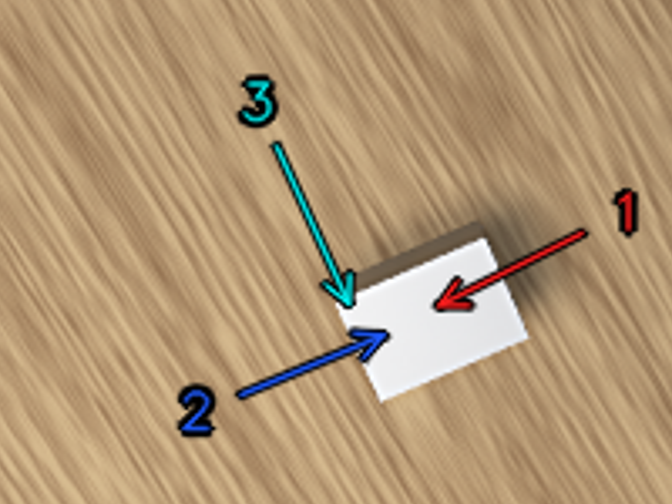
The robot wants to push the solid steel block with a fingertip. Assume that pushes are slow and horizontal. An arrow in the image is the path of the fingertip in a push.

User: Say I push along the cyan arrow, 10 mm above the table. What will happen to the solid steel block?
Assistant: It slides, and turns counterclockwise by about 40° (seen from above).
